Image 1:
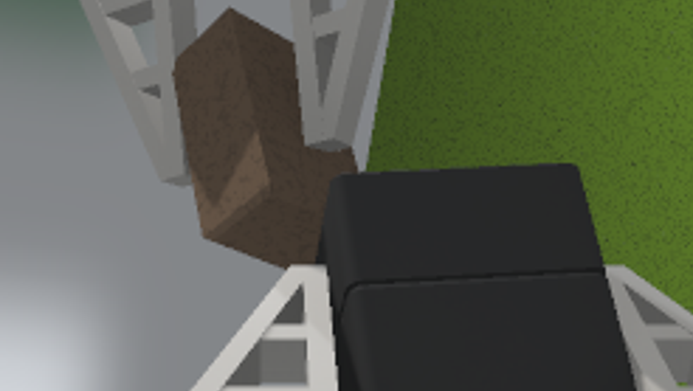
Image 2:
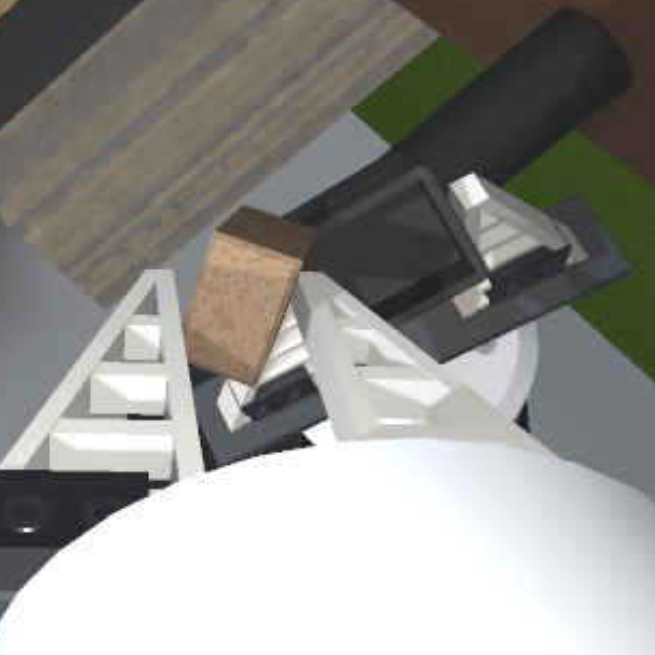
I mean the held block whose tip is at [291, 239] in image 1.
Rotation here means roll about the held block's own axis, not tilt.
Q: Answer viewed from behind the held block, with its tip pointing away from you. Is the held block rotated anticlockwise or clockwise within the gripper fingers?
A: clockwise
